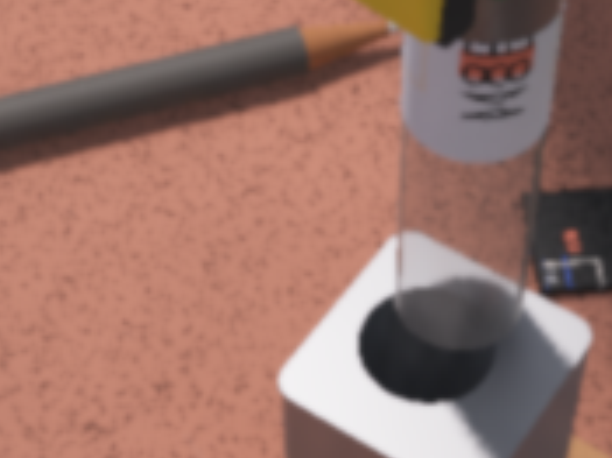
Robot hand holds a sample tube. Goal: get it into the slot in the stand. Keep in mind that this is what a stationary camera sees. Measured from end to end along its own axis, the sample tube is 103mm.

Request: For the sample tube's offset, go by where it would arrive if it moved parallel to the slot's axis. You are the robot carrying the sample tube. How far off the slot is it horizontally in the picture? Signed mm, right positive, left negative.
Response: +5.1 mm
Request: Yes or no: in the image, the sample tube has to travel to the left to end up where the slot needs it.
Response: Yes
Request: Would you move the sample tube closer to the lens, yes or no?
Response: Yes
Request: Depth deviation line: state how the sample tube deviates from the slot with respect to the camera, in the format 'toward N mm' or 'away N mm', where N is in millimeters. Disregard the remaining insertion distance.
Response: away 6.5 mm
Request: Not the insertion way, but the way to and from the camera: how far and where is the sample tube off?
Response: 6.5 mm too far from the camera
